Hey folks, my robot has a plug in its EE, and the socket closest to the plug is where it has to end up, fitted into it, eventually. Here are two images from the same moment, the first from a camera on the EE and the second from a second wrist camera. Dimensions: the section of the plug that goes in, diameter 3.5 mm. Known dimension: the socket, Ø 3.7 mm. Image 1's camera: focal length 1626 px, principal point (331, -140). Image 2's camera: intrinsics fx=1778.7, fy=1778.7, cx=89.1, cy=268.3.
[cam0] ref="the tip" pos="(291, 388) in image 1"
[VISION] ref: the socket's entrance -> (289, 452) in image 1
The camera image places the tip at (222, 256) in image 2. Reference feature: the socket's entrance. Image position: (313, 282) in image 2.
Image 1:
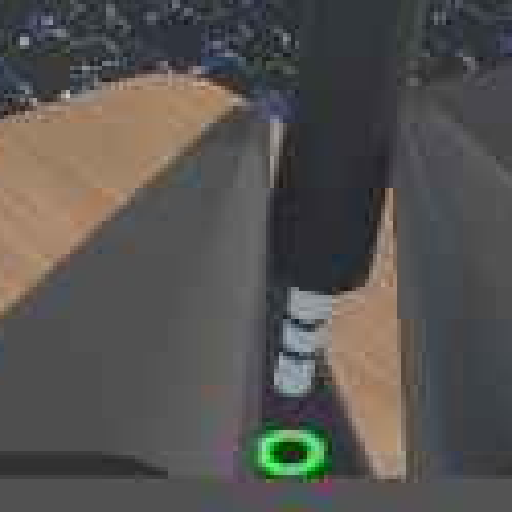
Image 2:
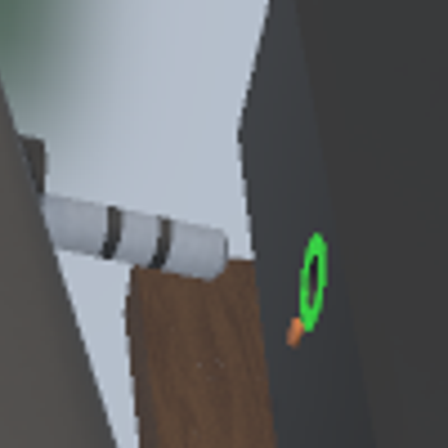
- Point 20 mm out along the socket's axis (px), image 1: (288, 269)
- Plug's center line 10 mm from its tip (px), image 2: (81, 227)
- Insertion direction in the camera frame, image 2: [0.99, 0.10, 0.10]
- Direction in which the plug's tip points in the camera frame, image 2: [0.95, 0.19, 0.24]
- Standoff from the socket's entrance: 6.3 mm
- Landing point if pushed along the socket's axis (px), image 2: (312, 265)
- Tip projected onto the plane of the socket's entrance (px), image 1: (291, 443)
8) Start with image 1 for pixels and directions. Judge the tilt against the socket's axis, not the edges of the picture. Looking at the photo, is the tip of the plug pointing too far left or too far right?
It's pointing too far left.
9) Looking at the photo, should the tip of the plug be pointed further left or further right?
It should be pointed further right.
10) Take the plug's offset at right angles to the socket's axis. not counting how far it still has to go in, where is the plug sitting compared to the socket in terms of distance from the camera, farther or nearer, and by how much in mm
farther, 1.3 mm
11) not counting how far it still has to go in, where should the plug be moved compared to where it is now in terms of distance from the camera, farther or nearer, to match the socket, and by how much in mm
nearer, 1.3 mm
